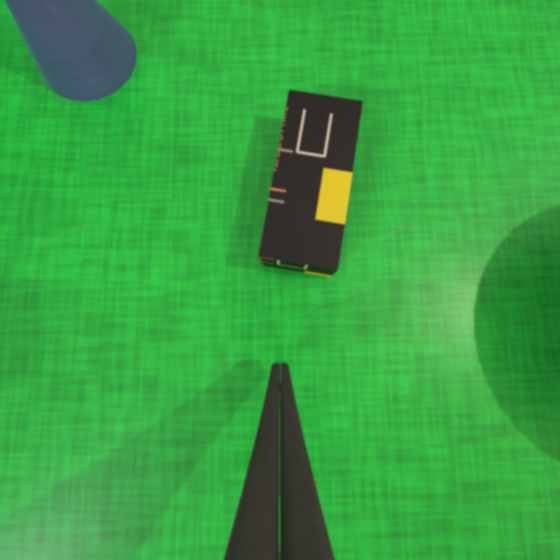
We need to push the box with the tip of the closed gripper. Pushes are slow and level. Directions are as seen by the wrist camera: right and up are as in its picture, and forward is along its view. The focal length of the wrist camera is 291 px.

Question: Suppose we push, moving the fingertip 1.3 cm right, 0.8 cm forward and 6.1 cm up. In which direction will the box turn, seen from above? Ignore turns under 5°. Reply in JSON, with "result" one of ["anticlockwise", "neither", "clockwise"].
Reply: {"result": "neither"}

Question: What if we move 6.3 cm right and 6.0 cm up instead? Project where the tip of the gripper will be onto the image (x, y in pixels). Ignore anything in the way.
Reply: (424, 231)

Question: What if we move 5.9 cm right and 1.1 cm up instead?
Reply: (415, 343)
